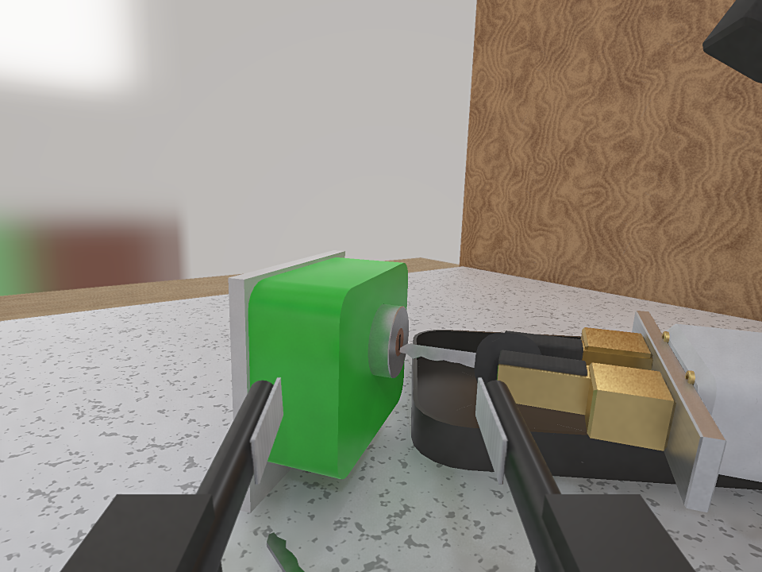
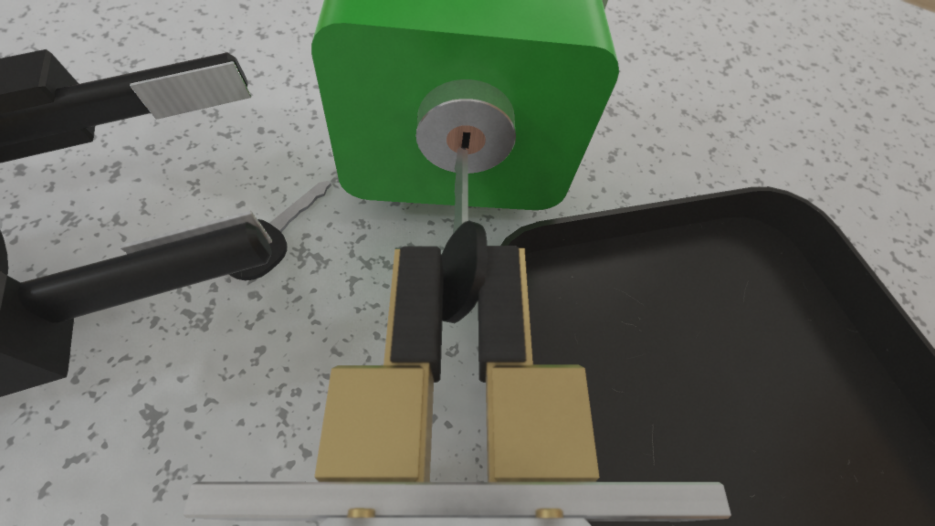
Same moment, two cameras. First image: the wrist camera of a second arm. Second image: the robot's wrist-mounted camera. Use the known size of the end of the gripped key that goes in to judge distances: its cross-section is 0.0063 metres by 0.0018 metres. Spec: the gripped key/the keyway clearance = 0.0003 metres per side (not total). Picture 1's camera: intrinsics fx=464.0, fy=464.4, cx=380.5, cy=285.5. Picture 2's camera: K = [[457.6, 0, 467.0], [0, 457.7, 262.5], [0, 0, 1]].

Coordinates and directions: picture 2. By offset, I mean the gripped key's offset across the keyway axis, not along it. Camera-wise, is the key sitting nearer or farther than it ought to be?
farther
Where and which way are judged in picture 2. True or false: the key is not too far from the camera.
False
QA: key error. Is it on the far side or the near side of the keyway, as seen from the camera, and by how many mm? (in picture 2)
Far side, 3.0 mm
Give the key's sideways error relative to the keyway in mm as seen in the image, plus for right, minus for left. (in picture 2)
-1.6 mm
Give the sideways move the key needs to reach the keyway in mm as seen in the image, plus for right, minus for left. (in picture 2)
+1.6 mm
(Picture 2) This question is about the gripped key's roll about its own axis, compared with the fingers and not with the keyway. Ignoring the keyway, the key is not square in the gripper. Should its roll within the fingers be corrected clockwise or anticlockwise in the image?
Anticlockwise
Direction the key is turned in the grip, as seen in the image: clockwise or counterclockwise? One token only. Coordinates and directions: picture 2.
clockwise
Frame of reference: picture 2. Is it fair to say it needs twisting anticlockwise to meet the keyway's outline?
Yes
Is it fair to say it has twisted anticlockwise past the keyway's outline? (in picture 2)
No
